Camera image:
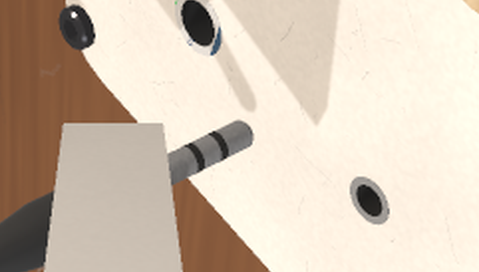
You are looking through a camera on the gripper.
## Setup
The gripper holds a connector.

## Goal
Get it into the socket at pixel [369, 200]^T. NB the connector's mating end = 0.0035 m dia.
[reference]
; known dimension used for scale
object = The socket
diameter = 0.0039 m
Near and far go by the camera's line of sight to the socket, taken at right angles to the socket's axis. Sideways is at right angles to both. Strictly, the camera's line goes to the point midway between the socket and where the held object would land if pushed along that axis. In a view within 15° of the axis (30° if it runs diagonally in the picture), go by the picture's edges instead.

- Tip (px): (246, 131)
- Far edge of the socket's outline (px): (359, 205)
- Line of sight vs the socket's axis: 53°
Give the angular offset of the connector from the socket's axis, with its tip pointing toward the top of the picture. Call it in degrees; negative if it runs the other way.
-1
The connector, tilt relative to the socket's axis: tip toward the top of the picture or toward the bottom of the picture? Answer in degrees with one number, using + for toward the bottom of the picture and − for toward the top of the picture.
+1
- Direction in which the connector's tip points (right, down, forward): [0.81, -0.35, 0.46]
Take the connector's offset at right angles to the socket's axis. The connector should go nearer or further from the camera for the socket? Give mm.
Nearer, 11.1 mm.
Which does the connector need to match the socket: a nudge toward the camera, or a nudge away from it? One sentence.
It needs a nudge toward the camera.
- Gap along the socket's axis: 2.2 mm
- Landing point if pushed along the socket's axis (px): (260, 124)
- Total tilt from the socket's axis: 3°
